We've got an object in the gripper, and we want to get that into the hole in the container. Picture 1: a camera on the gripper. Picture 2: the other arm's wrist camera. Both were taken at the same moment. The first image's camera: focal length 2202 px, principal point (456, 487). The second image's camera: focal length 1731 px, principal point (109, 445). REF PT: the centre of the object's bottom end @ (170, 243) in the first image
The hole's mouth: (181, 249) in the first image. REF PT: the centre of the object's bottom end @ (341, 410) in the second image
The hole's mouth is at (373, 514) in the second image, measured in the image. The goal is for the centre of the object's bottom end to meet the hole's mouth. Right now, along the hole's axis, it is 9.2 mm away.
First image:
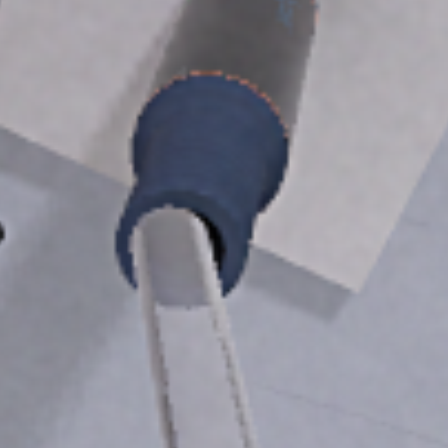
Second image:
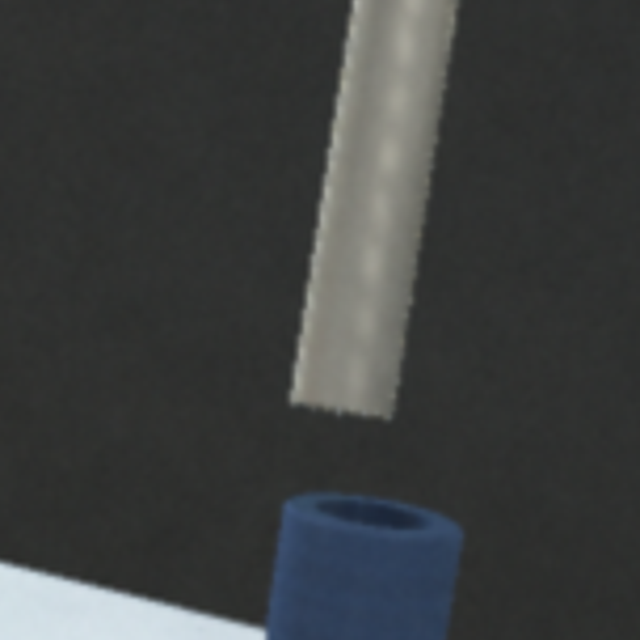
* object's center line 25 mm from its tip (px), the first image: (185, 322)
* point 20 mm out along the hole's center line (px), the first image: (162, 312)
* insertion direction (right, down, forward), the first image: [0.00, -0.47, 0.88]
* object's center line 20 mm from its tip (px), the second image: (374, 198)
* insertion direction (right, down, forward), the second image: [-0.13, 0.98, 0.18]
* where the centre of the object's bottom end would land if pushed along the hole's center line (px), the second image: (326, 506)
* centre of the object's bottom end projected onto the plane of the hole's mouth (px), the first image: (178, 216)
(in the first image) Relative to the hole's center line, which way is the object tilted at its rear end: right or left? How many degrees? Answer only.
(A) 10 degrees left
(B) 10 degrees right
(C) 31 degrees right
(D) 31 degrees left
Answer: B
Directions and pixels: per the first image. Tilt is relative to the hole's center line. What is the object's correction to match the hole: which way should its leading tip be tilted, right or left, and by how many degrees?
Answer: Right, 10 degrees
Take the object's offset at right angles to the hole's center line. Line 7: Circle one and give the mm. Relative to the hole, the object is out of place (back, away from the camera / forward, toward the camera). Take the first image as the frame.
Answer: Forward, toward the camera, 4.2 mm
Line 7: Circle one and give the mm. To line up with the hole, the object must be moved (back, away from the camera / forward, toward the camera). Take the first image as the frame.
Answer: Back, away from the camera, 4.2 mm
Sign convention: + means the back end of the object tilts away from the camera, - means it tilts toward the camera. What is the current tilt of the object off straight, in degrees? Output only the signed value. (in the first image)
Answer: -4
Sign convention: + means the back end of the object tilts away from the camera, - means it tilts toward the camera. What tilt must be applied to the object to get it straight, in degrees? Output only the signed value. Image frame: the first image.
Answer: +4
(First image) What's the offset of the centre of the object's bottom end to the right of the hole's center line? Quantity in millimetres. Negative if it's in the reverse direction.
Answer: -1.5
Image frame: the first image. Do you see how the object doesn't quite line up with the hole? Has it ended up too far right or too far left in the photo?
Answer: It's ended up too far left.
